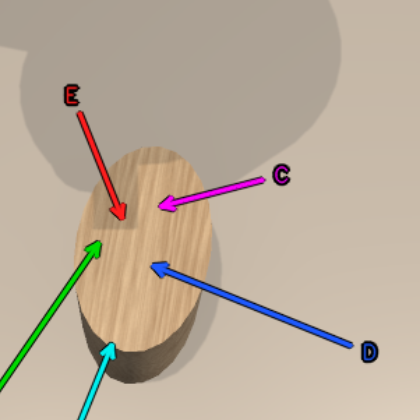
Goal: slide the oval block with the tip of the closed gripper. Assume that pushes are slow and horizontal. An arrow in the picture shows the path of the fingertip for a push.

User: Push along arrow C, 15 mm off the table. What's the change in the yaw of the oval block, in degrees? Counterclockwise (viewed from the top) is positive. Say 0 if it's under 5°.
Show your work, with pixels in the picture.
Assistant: The push goes from (262, 180) to (161, 206).
In the picture, it goes mostly left.
The center of mass is at (142, 268). Projected to the push's height, it's at (142, 274).
The push's line passes above the center of mass.
Pushing left, above the center of mass, turns it counterclockwise.
Answer: 26
